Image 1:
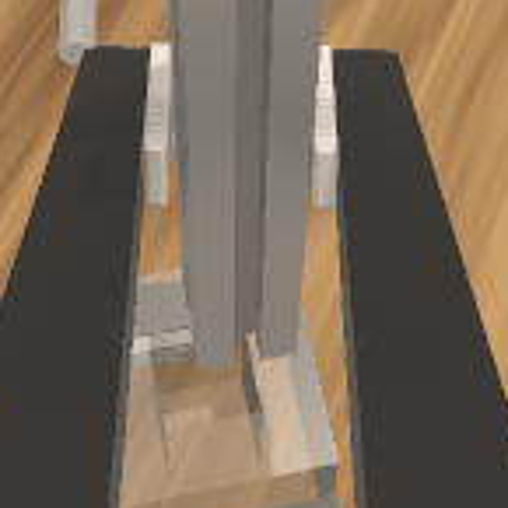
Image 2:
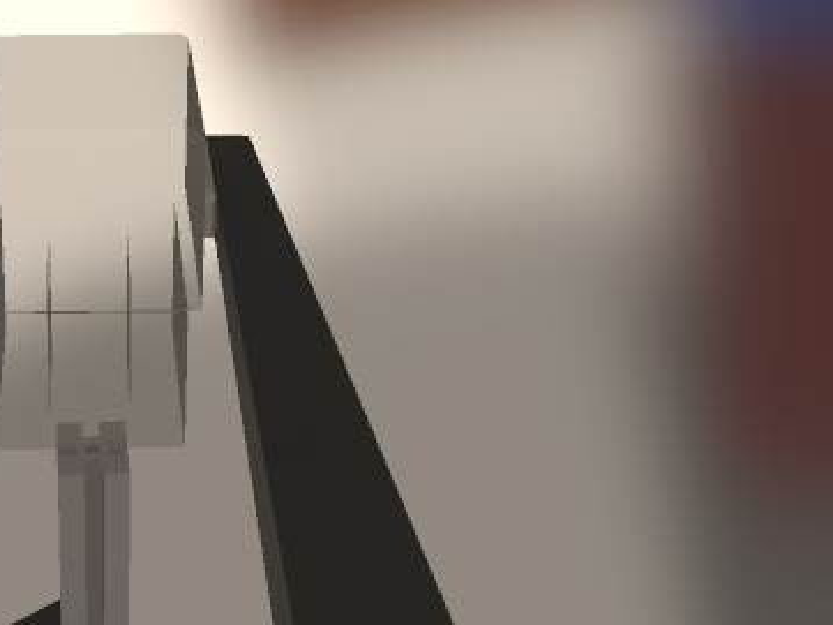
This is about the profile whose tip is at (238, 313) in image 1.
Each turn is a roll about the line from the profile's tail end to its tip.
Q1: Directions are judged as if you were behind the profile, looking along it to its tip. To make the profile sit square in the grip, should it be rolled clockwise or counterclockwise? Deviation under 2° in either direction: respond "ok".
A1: clockwise

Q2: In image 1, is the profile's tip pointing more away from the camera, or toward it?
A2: away

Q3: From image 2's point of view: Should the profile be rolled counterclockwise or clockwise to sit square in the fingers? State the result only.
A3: counterclockwise
